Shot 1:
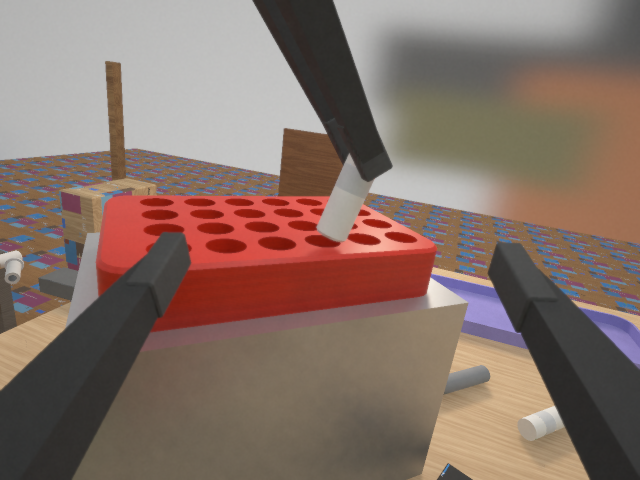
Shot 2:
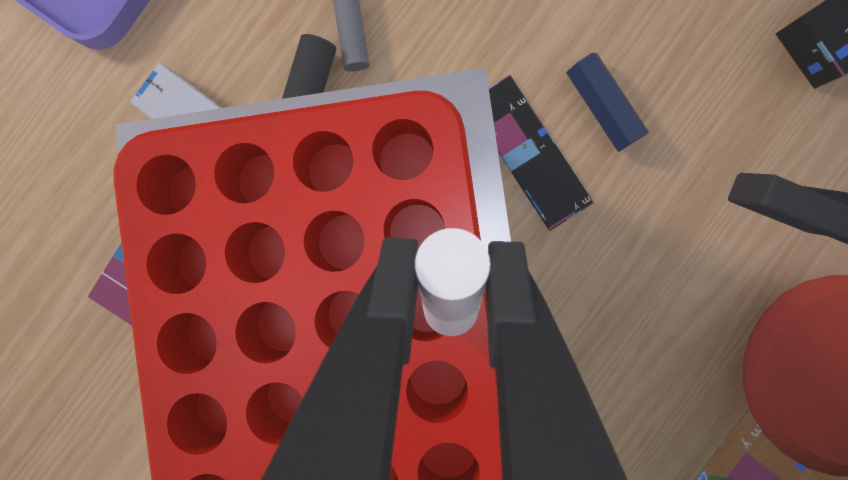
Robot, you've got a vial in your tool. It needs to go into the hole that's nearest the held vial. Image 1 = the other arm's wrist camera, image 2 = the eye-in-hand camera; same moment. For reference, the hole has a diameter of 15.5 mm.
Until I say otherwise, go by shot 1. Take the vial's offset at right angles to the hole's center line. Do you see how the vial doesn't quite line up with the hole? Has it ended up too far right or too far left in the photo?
It's ended up too far right.

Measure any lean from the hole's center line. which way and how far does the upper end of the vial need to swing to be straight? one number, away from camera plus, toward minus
-6.4°

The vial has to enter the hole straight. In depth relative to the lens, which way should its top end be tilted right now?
Toward the lens

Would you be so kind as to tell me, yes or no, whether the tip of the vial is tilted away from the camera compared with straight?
No

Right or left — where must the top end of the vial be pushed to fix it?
It must be pushed to the left.

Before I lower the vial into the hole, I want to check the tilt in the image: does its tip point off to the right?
No

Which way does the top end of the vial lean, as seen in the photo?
Right

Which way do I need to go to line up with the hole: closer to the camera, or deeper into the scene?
Deeper into the scene.
